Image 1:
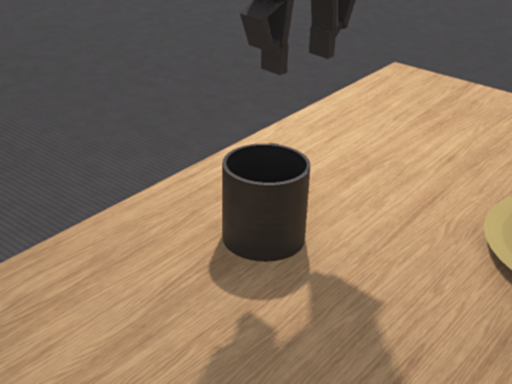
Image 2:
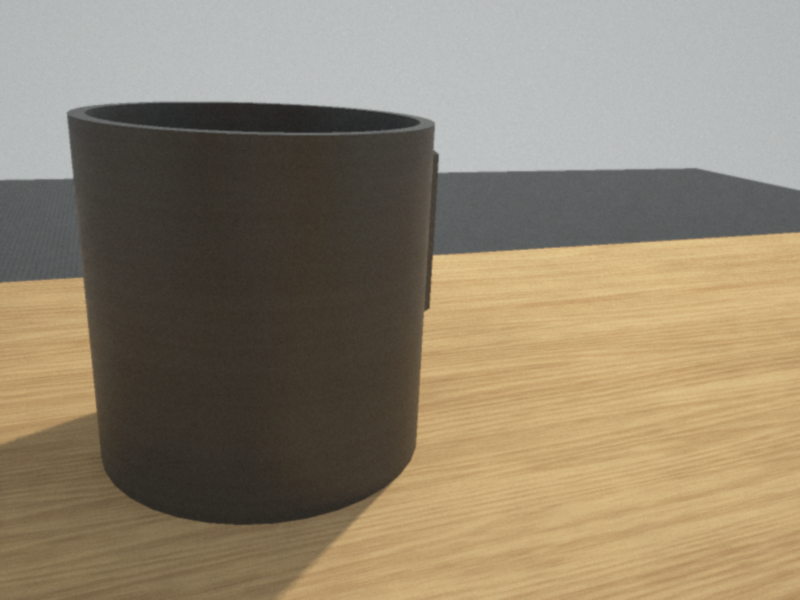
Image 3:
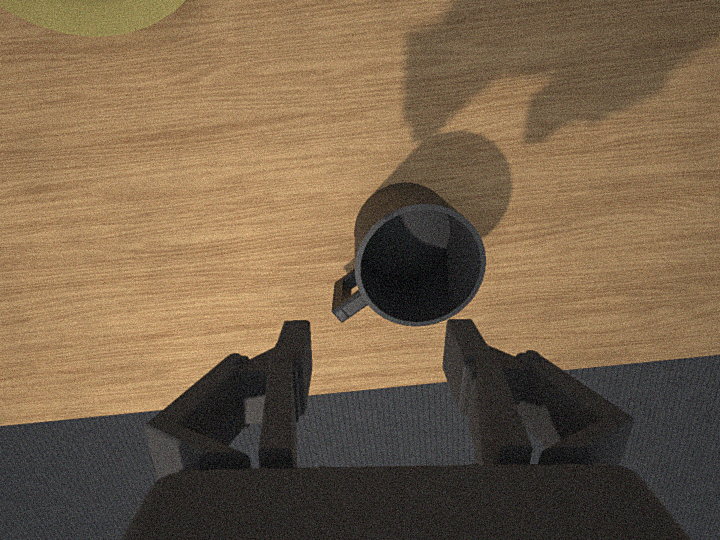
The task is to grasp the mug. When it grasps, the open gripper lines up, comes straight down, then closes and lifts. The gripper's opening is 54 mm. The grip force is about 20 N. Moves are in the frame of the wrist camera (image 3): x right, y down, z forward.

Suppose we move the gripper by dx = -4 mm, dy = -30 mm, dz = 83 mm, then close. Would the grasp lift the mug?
No.

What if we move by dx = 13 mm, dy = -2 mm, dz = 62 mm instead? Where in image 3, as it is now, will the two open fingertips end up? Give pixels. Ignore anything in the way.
[347, 320] and [441, 320]

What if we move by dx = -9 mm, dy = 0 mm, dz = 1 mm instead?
[289, 345] and [420, 344]

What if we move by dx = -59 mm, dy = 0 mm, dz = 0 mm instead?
[166, 345] and [300, 344]

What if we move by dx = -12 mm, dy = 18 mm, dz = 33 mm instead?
[295, 367] and [404, 366]

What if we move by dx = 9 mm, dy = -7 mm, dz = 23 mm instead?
[336, 321] and [451, 320]

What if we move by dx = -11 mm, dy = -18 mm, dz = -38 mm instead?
[260, 311] and [436, 309]

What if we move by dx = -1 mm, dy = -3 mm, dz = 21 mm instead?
[315, 331] and [432, 330]

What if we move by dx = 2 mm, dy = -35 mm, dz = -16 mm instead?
[312, 257] and [460, 256]
